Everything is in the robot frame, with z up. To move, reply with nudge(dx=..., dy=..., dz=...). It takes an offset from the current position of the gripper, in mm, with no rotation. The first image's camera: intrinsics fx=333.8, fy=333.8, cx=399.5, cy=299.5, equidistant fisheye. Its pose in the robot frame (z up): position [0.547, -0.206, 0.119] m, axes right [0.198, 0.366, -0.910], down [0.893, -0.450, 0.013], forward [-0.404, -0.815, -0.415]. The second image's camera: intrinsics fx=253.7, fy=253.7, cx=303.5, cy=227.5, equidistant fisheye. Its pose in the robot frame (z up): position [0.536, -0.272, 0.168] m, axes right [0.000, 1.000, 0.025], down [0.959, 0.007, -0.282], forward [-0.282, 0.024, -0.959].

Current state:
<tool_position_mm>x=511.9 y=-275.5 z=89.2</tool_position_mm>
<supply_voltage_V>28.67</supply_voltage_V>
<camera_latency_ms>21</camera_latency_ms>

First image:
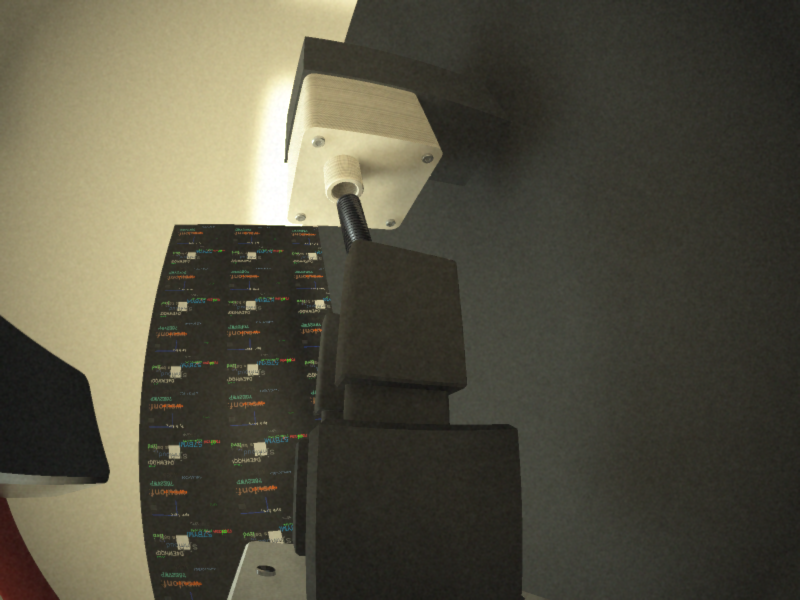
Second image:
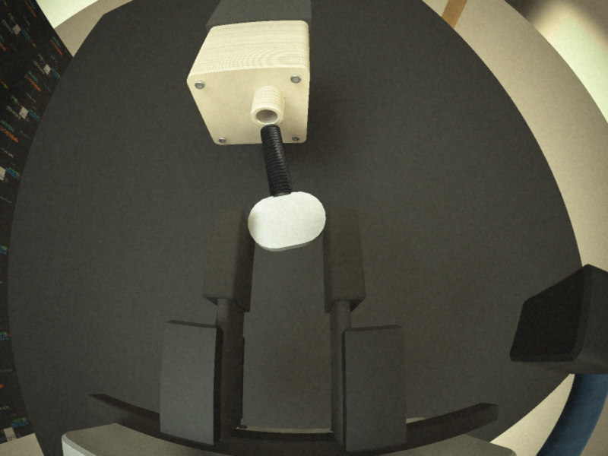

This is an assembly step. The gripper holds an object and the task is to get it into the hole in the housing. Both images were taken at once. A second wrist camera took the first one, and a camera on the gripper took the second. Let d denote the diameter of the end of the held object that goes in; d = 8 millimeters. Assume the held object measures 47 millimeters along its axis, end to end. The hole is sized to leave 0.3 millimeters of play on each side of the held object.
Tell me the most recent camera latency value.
21 ms
